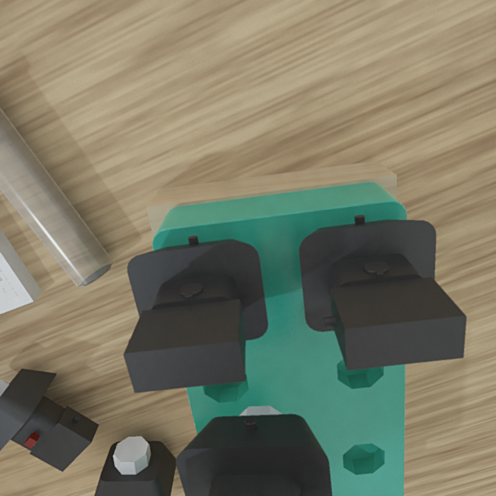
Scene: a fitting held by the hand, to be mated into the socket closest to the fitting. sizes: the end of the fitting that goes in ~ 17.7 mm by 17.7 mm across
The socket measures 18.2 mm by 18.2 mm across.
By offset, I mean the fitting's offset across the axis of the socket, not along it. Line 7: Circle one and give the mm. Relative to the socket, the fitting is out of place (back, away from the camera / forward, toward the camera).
Forward, toward the camera, 8 mm
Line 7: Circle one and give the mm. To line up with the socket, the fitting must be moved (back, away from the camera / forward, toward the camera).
Back, away from the camera, 8 mm
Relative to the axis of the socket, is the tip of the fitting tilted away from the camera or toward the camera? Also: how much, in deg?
toward, 1 degree
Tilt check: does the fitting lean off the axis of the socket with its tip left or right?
right
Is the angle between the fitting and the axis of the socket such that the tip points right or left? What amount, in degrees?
right, 6 degrees
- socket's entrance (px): [225, 384]
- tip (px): [262, 425]
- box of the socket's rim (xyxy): [201, 365, 248, 402]
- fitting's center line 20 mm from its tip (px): [257, 479]
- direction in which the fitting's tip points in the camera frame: [0.10, -0.40, 0.91]
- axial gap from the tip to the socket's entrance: 29 mm
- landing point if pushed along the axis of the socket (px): [260, 369]
